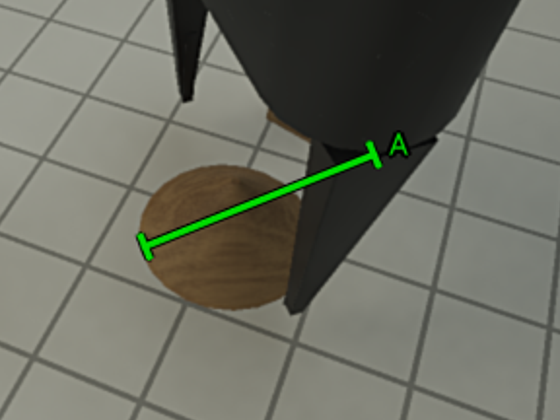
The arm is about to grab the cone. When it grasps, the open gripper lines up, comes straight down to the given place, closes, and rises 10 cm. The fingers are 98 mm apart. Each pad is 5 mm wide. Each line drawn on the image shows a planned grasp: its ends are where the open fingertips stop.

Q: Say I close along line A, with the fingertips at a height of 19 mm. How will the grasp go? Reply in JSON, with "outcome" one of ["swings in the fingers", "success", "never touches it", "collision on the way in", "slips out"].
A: {"outcome": "slips out"}
